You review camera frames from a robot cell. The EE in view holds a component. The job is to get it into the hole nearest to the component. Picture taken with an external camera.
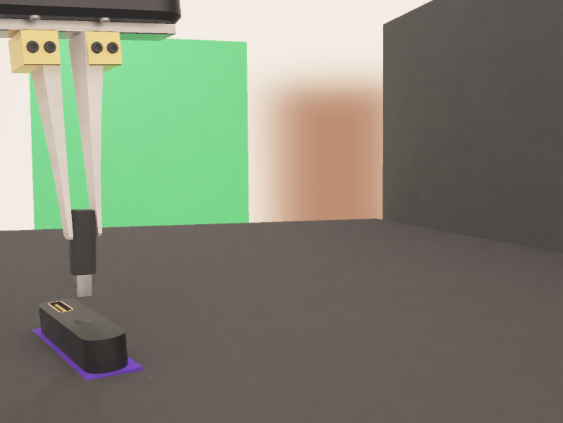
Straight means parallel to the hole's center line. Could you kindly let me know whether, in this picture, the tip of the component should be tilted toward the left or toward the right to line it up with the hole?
The tip should be tilted toward the right.
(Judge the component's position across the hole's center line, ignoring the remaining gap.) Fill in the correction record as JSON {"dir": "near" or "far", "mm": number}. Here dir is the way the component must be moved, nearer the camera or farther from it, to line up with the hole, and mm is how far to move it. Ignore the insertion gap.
{"dir": "near", "mm": 6.7}
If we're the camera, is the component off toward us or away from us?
away from us
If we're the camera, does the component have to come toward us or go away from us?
toward us
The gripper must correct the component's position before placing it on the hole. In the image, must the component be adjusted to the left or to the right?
To the left
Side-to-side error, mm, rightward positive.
1.7 mm
